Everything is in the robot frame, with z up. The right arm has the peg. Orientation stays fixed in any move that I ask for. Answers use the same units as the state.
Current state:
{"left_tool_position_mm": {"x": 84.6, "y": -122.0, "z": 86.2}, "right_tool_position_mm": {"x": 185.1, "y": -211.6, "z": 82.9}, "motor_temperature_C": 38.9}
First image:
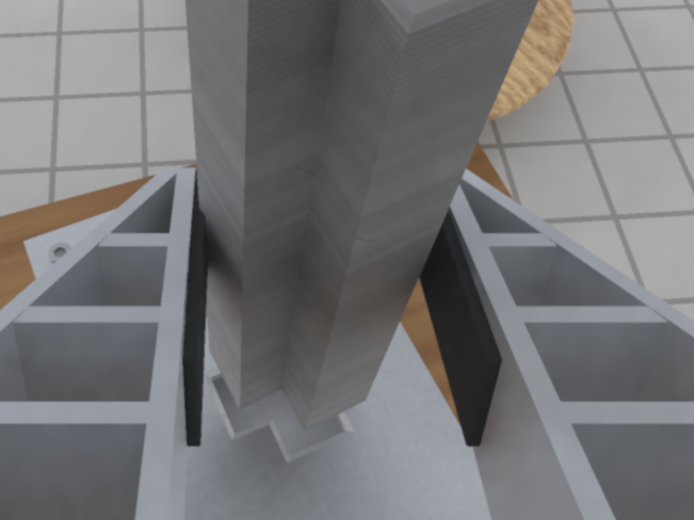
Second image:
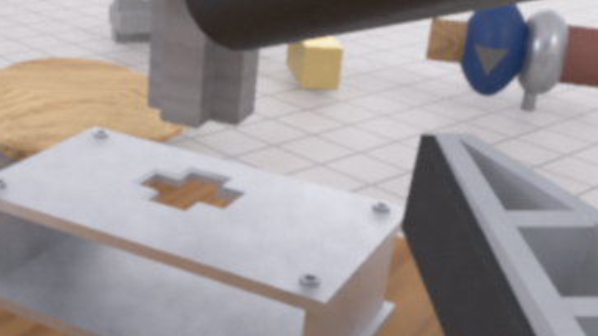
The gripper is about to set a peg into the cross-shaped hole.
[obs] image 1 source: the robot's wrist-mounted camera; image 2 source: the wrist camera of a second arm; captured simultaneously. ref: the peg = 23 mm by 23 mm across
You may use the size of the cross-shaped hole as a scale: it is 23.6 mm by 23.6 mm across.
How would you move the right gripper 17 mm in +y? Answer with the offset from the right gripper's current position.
{"x": 0.0, "y": 17.0, "z": 0.0}
